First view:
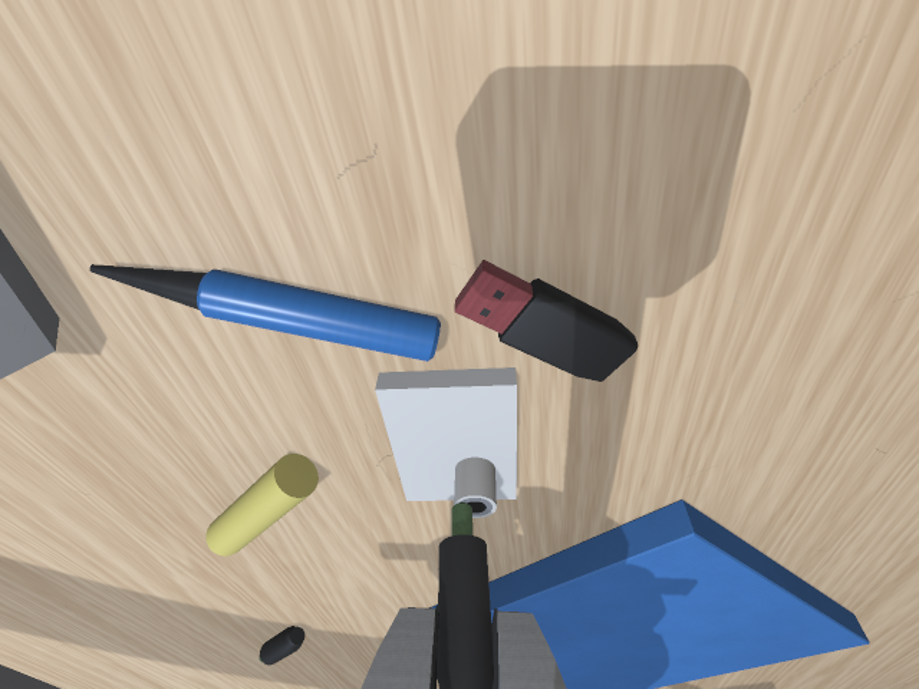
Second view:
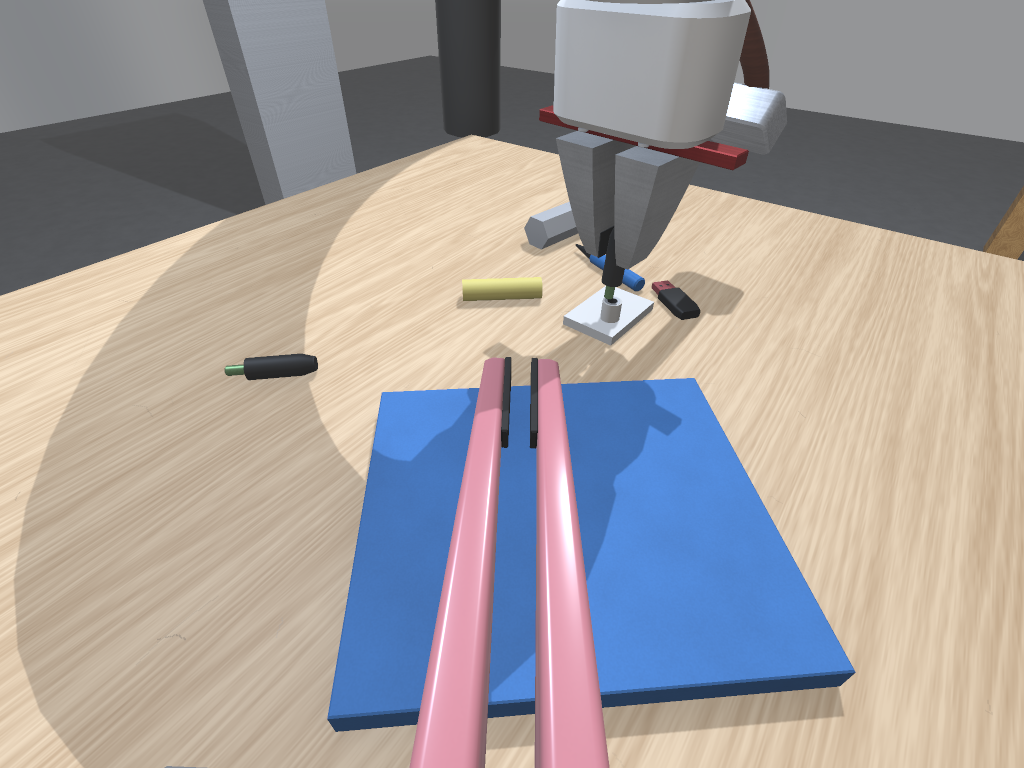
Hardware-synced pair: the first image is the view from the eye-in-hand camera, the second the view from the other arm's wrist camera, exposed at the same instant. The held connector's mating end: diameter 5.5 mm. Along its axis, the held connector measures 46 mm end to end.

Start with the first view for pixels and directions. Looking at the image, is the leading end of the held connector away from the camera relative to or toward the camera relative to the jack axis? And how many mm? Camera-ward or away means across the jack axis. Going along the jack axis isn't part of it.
Toward, 1 mm
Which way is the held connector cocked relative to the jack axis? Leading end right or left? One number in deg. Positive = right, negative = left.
-2.6
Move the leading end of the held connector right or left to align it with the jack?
Right
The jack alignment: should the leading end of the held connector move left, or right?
Right
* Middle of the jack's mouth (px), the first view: (475, 507)
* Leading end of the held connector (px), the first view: (461, 506)
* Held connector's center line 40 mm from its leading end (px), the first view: (466, 683)
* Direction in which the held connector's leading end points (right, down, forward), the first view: [-0.02, -0.66, 0.75]
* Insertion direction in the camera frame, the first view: [0.03, -0.67, 0.75]
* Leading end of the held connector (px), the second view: (608, 297)
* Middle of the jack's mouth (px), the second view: (612, 300)
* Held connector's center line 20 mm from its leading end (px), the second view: (614, 267)
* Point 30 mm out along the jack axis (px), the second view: (619, 254)
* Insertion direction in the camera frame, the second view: [-0.01, 0.76, 0.65]
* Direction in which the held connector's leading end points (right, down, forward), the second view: [-0.04, 0.74, 0.67]
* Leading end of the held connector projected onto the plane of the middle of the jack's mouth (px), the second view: (608, 298)
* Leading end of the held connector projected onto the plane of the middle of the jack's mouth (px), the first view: (461, 505)
